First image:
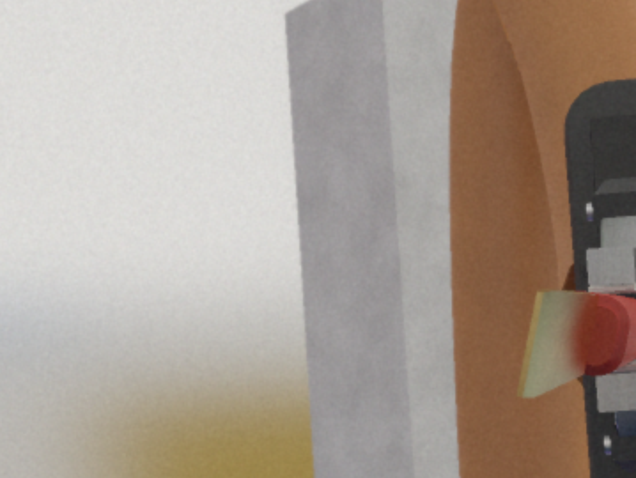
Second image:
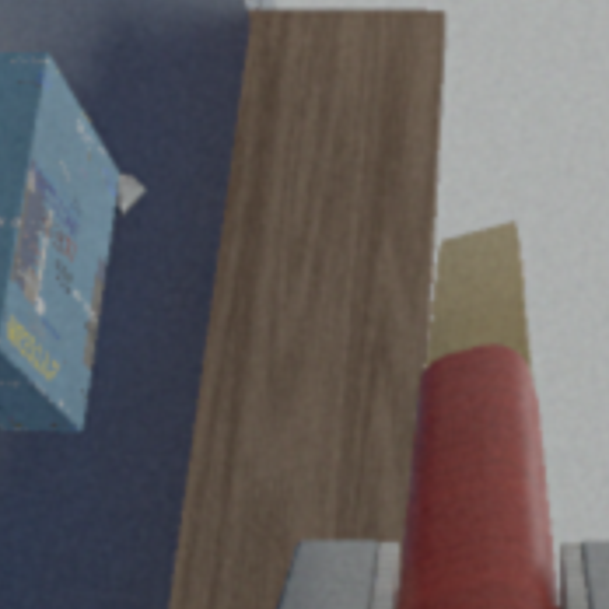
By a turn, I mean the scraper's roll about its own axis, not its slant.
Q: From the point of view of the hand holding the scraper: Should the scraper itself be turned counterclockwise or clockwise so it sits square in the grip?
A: clockwise

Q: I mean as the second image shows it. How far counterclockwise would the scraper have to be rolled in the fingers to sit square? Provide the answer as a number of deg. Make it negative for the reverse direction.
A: -16

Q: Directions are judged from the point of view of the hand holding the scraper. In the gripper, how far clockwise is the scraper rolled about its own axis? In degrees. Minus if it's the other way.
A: -16

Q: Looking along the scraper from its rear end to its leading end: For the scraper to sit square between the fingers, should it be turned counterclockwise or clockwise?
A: clockwise
